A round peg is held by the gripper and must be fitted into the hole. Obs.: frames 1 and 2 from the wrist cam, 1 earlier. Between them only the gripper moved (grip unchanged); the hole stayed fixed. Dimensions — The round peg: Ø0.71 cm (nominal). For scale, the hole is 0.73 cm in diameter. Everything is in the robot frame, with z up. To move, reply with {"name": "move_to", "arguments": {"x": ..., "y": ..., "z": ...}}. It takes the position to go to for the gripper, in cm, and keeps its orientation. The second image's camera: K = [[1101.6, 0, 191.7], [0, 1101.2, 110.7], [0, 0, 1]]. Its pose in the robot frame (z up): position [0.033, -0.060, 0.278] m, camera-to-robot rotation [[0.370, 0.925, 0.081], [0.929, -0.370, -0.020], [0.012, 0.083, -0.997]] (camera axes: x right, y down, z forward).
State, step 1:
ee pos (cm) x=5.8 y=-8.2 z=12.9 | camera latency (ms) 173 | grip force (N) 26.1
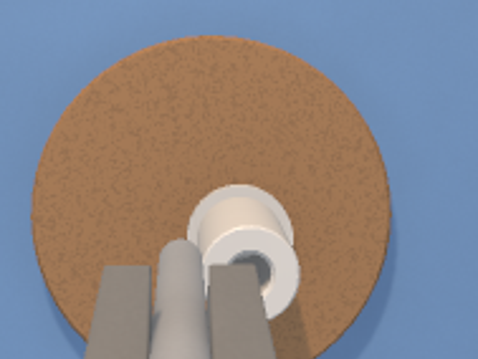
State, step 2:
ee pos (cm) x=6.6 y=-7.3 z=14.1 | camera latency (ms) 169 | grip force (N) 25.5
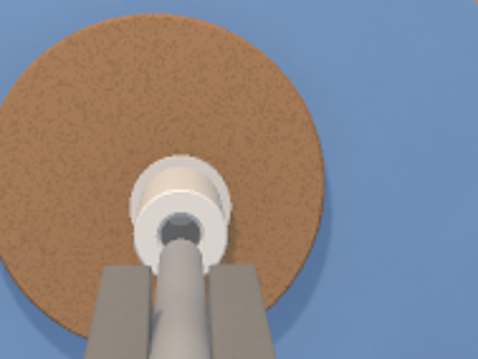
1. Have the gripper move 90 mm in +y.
{"name": "move_to", "arguments": {"x": 6.6, "y": 1.7, "z": 14.1}}

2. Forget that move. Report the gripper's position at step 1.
x=5.8 y=-8.2 z=12.9

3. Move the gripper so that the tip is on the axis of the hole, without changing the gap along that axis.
{"name": "move_to", "arguments": {"x": 6.6, "y": -7.3, "z": 14.1}}
